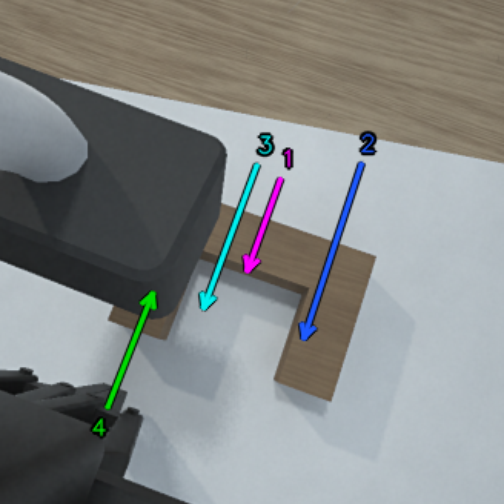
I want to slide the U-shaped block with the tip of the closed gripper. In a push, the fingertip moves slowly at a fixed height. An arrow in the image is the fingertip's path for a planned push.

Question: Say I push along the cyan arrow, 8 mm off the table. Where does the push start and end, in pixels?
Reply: From [256, 165] to [203, 307]

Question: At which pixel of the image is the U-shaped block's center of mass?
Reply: [247, 279]

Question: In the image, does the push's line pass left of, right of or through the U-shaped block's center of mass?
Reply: Left of it

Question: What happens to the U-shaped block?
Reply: It slides, and turns counterclockwise by about 35° (seen from above).
